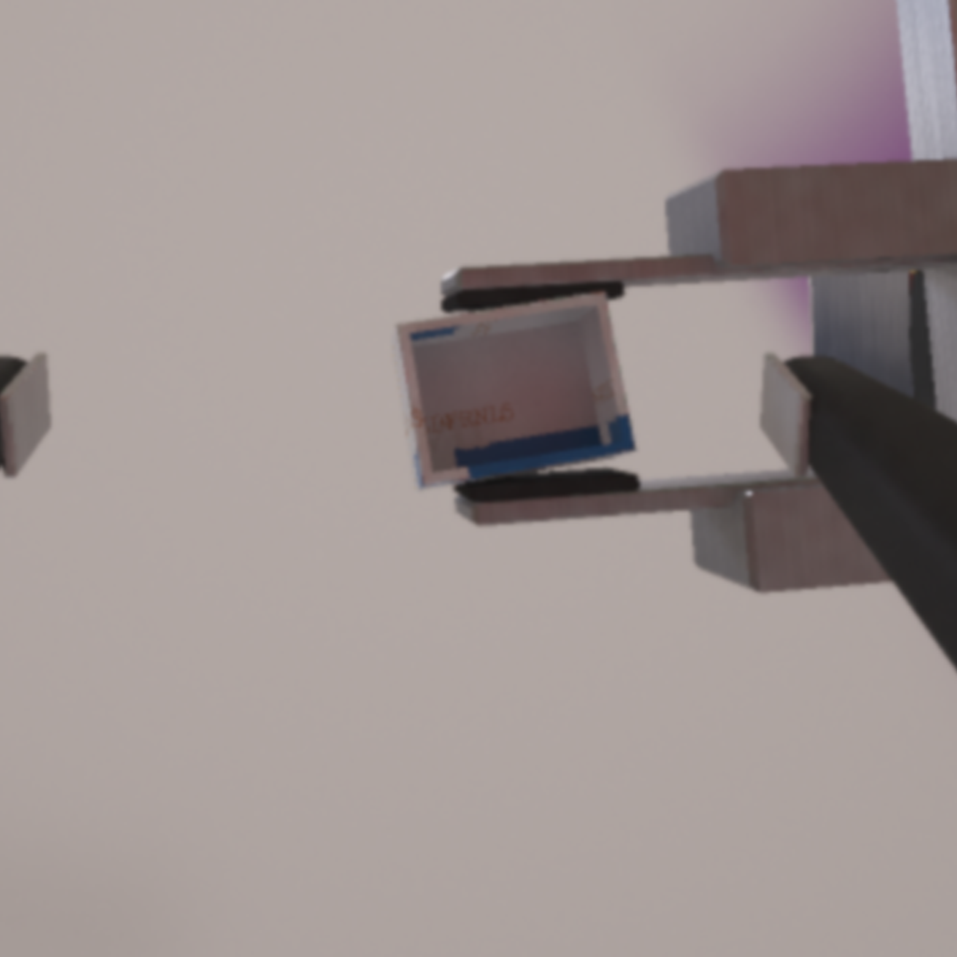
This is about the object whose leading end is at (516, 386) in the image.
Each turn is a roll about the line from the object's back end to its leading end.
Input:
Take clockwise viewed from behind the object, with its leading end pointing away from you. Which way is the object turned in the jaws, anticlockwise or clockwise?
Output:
clockwise
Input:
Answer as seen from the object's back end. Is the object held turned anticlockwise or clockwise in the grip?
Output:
clockwise
